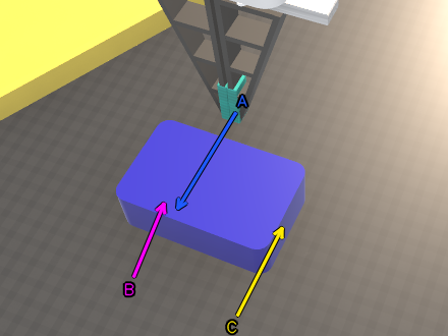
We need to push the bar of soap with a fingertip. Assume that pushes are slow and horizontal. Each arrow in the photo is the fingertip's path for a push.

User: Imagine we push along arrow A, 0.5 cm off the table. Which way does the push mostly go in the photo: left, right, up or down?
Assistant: down

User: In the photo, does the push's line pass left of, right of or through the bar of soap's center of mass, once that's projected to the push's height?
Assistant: Left of it

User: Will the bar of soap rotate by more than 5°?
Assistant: Yes
